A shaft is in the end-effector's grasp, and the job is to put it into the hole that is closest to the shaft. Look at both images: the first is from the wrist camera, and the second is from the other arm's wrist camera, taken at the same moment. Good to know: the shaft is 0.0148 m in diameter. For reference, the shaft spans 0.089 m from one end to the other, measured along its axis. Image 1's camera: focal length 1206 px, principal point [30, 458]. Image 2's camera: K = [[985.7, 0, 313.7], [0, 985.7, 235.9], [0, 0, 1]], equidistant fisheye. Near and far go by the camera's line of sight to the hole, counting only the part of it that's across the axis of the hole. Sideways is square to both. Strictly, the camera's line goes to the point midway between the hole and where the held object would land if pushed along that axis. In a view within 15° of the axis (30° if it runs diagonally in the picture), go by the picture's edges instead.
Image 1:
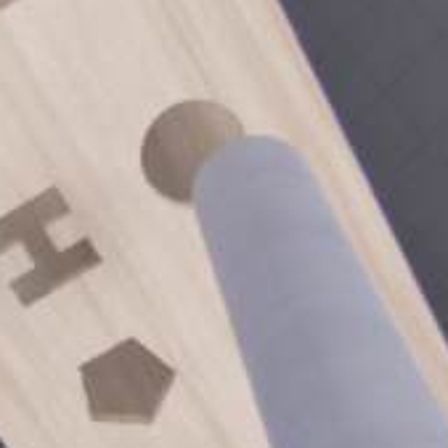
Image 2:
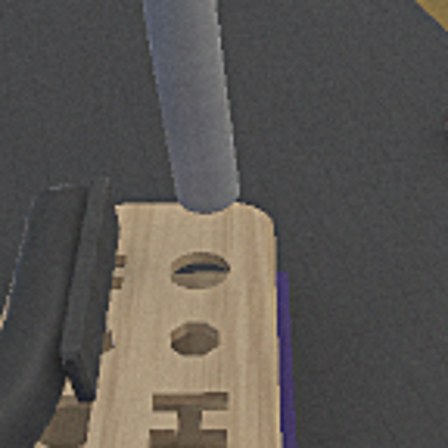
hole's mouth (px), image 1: [194, 154]
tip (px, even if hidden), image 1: [249, 188]
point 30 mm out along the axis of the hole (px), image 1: [227, 213]
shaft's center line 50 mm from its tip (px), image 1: [344, 407]
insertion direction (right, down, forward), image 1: [-0.01, -0.46, 0.89]
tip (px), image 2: [208, 196]
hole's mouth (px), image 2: [199, 270]
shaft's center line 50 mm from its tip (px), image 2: [180, 11]
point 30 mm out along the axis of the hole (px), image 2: [191, 167]
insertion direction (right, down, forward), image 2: [-0.01, 0.81, 0.58]
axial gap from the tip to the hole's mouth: 22 mm
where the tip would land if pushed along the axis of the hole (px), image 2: [214, 272]
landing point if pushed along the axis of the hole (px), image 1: [222, 147]
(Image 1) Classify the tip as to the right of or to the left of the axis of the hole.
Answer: right
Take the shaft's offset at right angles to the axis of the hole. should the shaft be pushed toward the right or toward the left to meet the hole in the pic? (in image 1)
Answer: toward the left
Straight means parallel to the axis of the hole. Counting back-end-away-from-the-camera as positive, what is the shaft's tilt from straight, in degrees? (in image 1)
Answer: 7 degrees
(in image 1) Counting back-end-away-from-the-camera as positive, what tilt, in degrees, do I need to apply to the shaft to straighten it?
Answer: -7 degrees
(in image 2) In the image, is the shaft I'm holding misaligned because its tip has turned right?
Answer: Yes
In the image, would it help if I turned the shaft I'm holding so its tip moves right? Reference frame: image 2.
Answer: No
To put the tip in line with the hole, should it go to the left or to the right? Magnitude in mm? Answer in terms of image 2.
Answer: left, 4 mm
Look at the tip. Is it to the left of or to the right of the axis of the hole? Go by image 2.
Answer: right
